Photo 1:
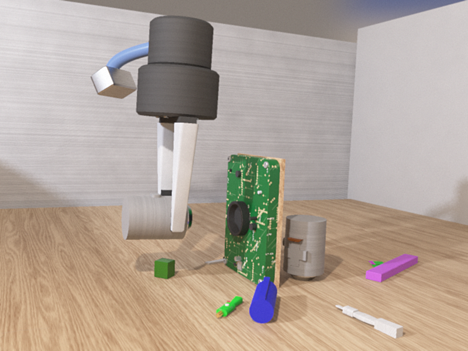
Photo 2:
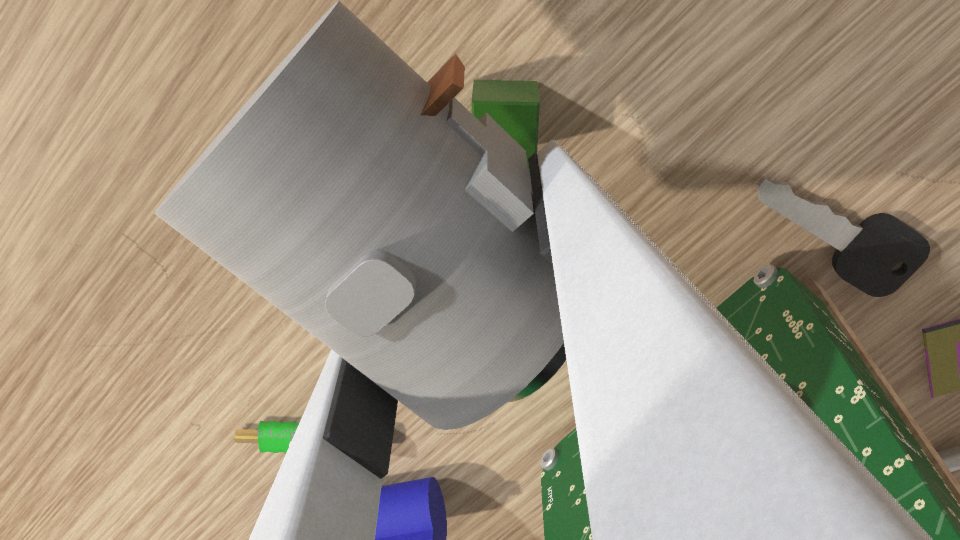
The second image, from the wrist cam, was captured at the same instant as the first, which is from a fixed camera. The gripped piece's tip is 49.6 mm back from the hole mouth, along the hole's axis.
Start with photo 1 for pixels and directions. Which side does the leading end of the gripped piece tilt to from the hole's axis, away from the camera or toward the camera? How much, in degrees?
Toward, 4°

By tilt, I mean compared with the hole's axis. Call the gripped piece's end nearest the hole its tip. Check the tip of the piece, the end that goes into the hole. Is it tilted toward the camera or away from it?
Toward the camera
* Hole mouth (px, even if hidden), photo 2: (688, 494)

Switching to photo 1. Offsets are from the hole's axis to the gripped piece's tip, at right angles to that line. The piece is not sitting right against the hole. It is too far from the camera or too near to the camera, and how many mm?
Too far from the camera, by 6.4 mm.
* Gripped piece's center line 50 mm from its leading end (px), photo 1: (141, 217)
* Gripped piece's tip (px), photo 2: (535, 350)
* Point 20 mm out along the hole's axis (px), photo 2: (620, 445)

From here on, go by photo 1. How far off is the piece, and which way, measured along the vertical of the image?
3.5 mm toward the top
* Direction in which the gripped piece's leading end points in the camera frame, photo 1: [0.92, 0.03, 0.38]
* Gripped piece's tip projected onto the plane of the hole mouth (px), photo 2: (715, 482)

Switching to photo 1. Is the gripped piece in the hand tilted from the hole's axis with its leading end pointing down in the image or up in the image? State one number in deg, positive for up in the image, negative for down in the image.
-3
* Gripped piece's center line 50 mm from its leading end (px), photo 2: (328, 174)
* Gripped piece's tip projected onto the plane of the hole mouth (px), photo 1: (231, 215)
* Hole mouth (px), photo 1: (234, 218)
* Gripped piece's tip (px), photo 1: (189, 217)
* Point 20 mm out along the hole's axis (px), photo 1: (217, 219)
